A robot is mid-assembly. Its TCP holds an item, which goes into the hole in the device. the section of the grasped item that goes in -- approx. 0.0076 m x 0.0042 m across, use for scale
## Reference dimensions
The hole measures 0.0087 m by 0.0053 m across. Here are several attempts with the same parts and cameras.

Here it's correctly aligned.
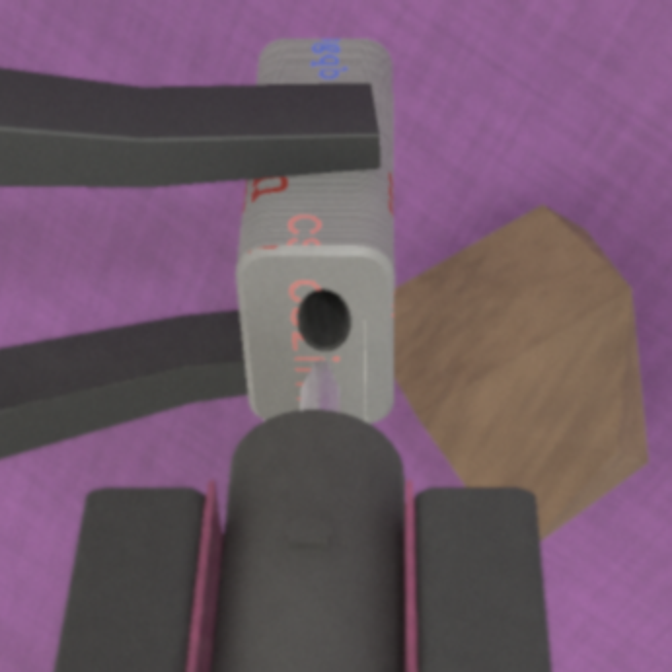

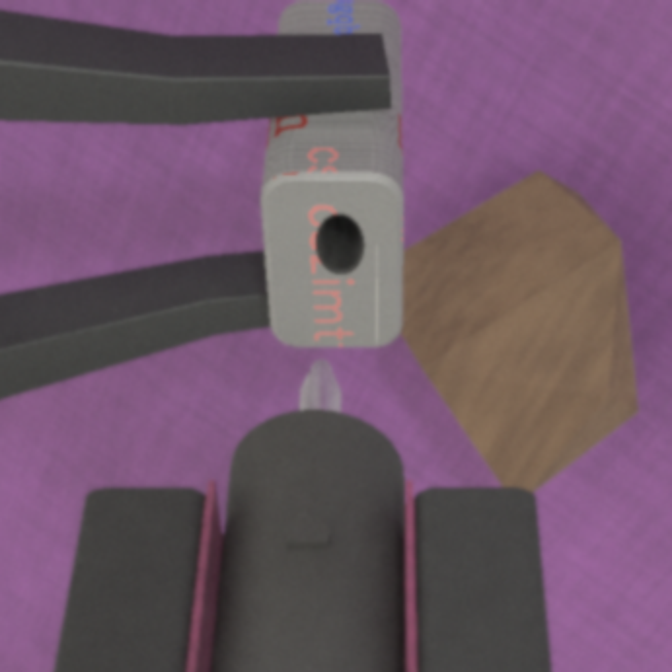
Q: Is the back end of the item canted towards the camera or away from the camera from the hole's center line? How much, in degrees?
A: Away, 2 deg
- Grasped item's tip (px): (321, 372)
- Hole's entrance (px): (339, 244)

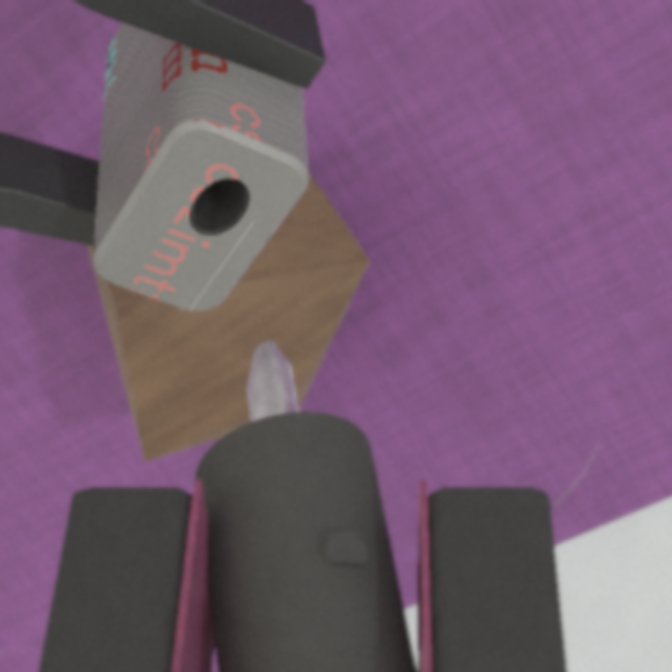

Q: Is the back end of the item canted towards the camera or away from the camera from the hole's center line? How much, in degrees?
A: Away, 5 deg
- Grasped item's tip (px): (264, 352)
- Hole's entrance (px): (219, 207)

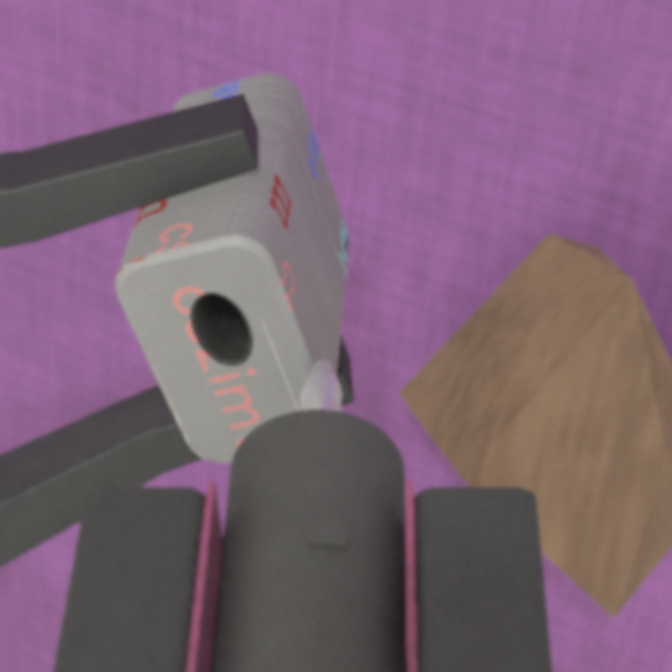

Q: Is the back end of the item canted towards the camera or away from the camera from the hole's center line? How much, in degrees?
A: Away, 9 deg
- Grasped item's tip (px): (322, 372)
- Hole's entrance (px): (221, 330)

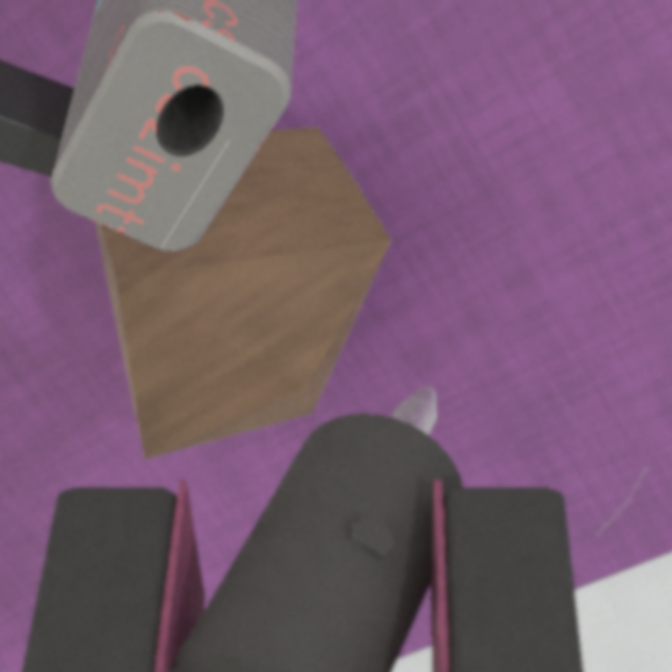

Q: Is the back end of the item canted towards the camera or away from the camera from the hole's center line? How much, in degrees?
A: Towards, 5 deg
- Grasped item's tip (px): (423, 398)
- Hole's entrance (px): (189, 121)

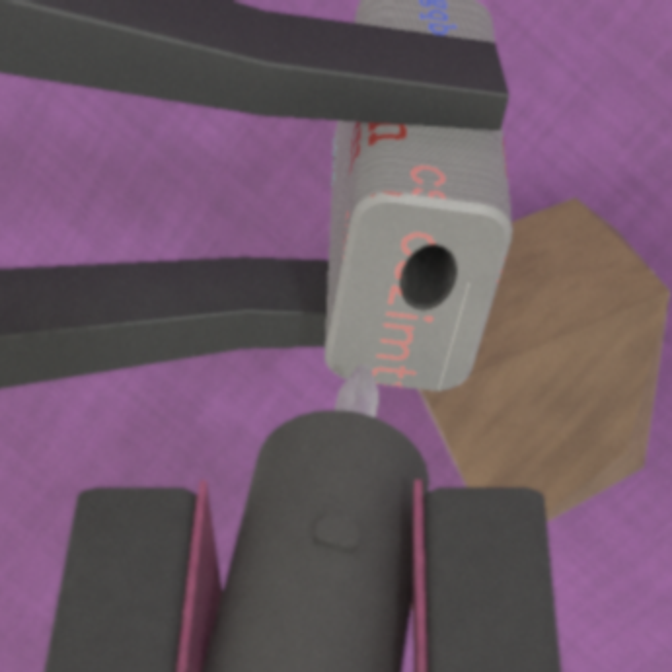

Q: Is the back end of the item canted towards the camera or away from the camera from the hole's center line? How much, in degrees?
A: Towards, 1 deg
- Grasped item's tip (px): (362, 376)
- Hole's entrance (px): (428, 277)

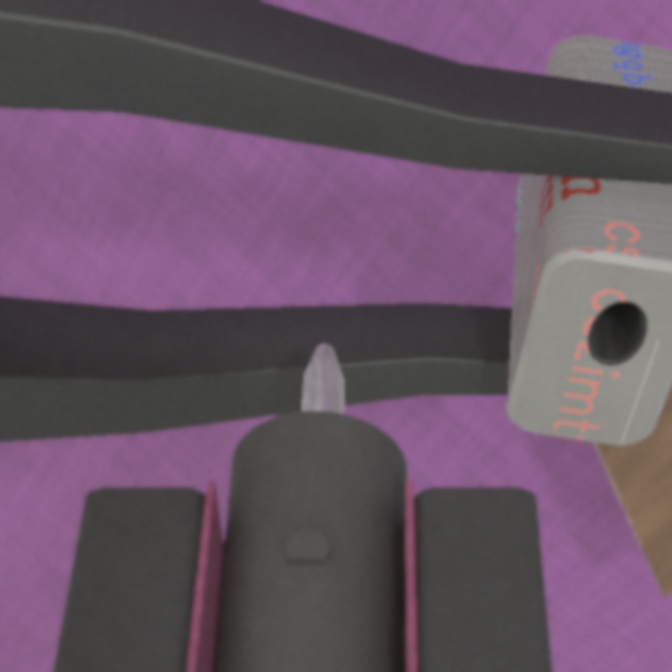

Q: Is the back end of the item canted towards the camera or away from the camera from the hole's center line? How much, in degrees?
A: Away, 7 deg
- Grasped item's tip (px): (325, 355)
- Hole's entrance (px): (617, 334)

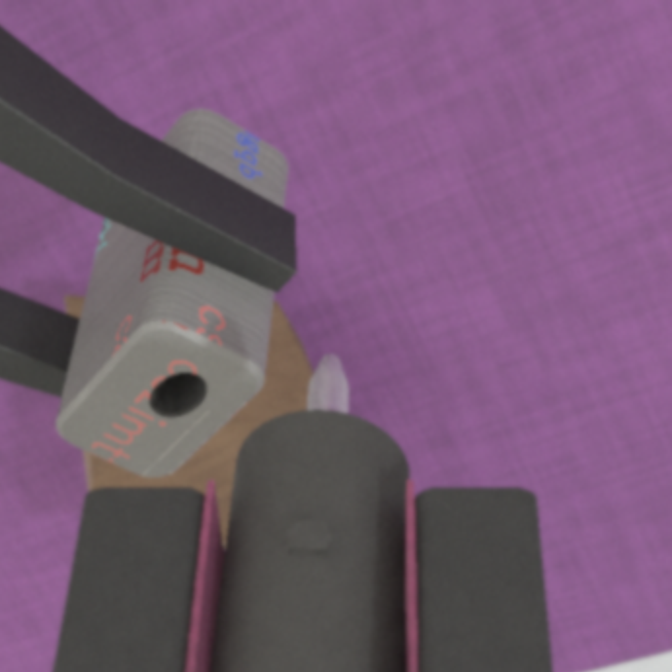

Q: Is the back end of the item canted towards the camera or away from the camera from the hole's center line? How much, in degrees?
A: 0 deg
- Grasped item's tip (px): (330, 366)
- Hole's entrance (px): (178, 395)
